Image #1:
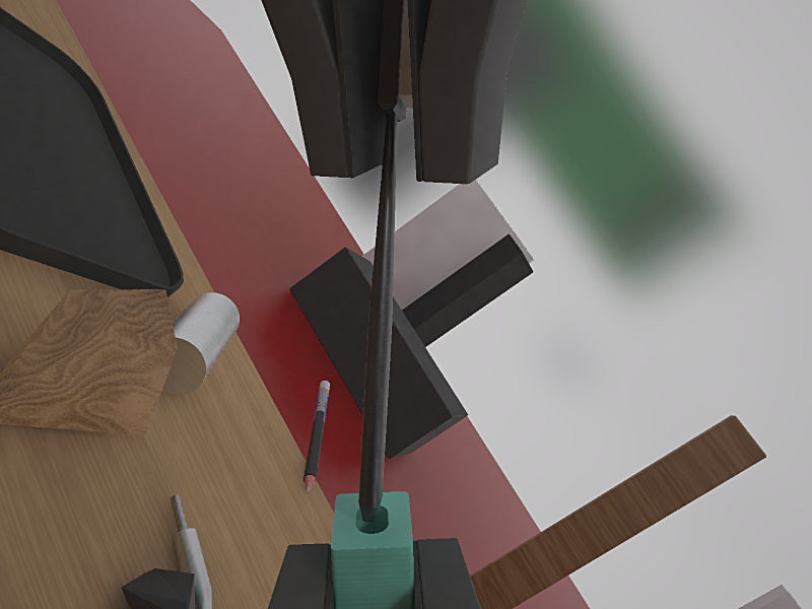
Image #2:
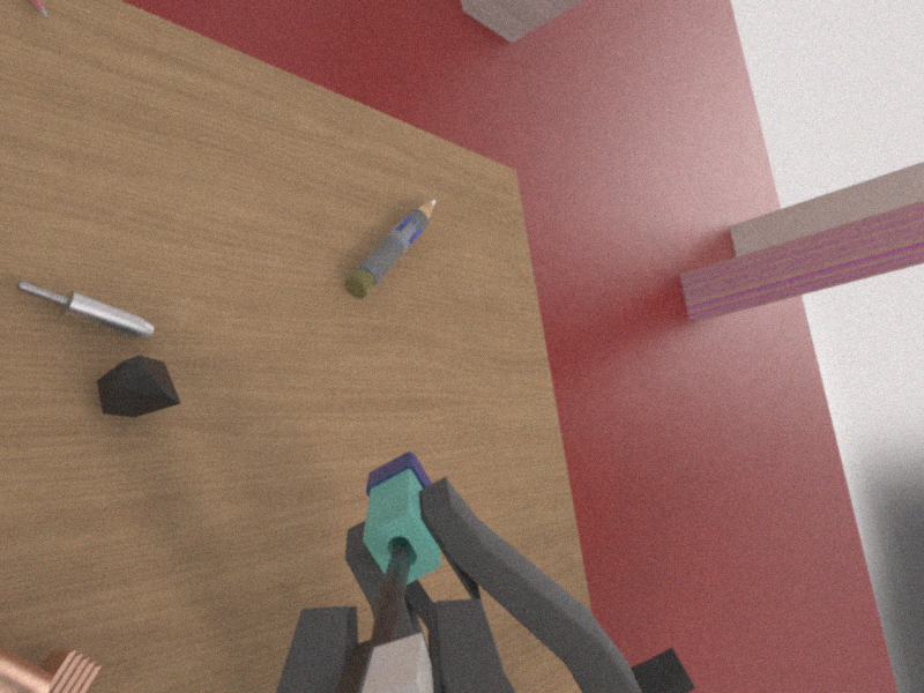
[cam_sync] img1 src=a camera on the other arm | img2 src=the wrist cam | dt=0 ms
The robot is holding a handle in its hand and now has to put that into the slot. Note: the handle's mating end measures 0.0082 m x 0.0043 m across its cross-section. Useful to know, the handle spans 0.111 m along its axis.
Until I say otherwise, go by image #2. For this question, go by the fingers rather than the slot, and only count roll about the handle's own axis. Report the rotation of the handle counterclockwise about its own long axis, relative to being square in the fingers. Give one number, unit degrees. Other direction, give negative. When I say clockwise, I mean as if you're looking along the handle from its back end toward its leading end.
15

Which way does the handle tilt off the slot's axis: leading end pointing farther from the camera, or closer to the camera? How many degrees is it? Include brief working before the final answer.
If it were straight, the handle would be seen about 28° from end-on
It's seen about 14° from end-on
Its back end leans 28 - 14 = 14° closer to the camera, so its leading end points farther from the camera
Answer: 14° farther

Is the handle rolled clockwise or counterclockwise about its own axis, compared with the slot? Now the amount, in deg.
12° clockwise

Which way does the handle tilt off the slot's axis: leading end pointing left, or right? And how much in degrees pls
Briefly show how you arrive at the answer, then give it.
Leading end at [402, 556]
50 mm back along its center line: [388, 608]
If it were straight, that would be at [398, 659]
The difference has a component of 11.9 px left
At about 4.27 px/mm, that's 11.9 / 4.27 = 2.8 mm
Its back end leans asin(2.8 / 50) = 3° that way, so its leading end points right
Answer: 3° right

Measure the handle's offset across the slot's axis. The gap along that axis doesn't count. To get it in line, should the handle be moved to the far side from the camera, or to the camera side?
To the camera side, 1.1 mm.

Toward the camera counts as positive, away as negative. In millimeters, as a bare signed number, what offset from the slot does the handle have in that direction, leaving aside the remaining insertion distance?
-1.1
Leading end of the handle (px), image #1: [369, 518]
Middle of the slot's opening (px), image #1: [372, 518]
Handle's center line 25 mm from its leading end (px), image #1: [376, 401]
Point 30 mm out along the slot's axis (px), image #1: [368, 388]
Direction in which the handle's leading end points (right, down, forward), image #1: [-0.06, 1.00, 0.02]
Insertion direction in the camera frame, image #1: [0.01, 0.96, 0.26]
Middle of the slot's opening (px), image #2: [402, 551]
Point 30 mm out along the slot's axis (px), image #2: [400, 606]
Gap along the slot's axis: 0.8 mm
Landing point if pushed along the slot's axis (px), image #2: [402, 555]
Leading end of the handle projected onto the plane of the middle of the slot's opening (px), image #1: [369, 521]

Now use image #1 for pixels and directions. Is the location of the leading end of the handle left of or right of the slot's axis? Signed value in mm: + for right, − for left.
-0.6
